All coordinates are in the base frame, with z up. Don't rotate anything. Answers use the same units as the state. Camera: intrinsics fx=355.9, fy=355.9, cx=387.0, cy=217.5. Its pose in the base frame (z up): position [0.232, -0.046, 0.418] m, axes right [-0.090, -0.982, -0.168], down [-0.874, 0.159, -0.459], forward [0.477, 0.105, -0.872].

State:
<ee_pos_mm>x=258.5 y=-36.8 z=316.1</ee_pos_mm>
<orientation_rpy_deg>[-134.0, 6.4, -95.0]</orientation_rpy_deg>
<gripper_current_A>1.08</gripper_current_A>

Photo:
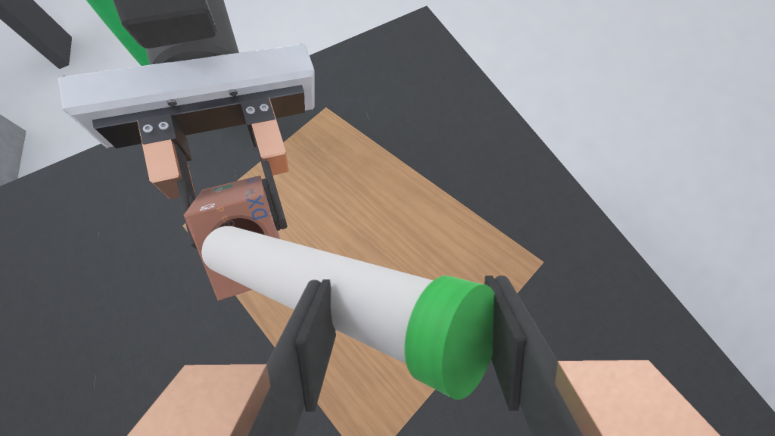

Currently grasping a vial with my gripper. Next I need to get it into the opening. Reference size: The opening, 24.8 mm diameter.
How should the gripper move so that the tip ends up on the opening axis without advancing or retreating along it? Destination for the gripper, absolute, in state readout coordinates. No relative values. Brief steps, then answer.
Now at x=258.5 y=-36.8 z=316.1
Move by x=0.3 y=-5.3 z=-3.0
x: 258.5 + 0.3 = 258.8
y: -36.8 - 5.3 = -42.1
z: 316.1 - 3.0 = 313.1
Answer: x=258.8 y=-42.1 z=313.1
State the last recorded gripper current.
1.08 A
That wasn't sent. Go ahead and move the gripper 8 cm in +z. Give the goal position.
x=258.5 y=-36.8 z=396.1
